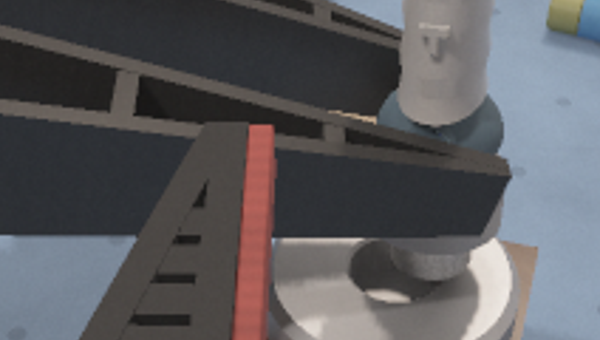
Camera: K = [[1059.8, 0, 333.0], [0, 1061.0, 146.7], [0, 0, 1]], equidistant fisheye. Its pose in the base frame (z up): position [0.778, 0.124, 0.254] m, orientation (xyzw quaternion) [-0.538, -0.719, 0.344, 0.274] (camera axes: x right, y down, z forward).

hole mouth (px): [395, 265]
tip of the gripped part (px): [430, 257]
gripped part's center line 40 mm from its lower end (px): [447, 34]
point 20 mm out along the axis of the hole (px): [403, 172]
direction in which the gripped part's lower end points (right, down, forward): [-0.02, 0.87, 0.50]
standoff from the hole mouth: 1.8 mm
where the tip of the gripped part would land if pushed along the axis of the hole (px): [429, 264]
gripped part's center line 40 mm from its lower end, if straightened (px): [452, 52]
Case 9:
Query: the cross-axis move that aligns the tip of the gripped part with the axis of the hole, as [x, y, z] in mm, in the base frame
[1.9, -5.3, 0.0]
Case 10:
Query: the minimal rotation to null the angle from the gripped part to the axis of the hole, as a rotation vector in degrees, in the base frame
[-2, 7, 0]
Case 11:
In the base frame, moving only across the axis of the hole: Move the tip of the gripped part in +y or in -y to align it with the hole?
-y
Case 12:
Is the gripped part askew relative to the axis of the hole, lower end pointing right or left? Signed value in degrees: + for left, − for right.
-1
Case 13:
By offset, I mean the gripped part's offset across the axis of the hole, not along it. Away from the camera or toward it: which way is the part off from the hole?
away
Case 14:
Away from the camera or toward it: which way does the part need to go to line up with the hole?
toward
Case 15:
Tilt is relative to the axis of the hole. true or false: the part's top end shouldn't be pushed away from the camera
true
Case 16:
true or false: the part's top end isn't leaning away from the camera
false
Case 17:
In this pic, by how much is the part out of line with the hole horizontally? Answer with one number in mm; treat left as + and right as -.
-5.6 mm
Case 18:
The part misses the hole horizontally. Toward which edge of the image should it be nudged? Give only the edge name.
left
